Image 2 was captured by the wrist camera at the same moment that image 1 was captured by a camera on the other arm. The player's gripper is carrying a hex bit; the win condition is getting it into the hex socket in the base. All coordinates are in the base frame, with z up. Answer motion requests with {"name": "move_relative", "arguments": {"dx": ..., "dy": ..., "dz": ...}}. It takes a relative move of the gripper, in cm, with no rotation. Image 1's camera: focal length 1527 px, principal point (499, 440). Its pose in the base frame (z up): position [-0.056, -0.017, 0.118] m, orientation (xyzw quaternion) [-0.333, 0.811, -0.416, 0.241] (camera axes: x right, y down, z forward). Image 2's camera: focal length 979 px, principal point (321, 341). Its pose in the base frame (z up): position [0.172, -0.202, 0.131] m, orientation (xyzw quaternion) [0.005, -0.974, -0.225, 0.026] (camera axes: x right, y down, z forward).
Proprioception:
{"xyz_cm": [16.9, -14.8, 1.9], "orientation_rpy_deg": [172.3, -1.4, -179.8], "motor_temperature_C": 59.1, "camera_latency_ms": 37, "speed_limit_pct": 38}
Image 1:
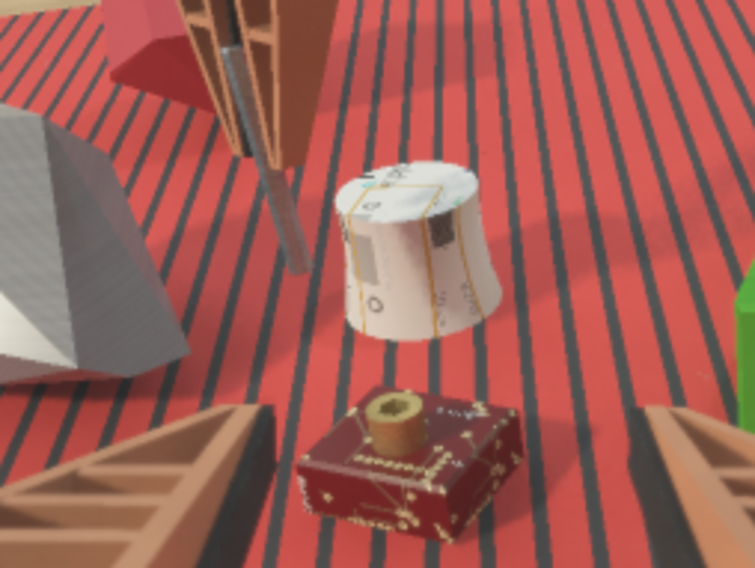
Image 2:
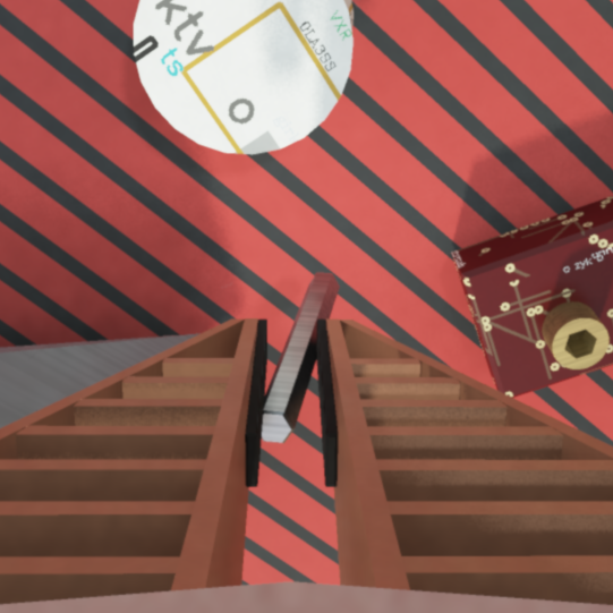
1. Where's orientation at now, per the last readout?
[172.3, -1.4, -179.8]

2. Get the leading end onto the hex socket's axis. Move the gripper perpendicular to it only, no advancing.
{"name": "move_relative", "arguments": {"dx": -4.2, "dy": 1.3, "dz": 0.0}}
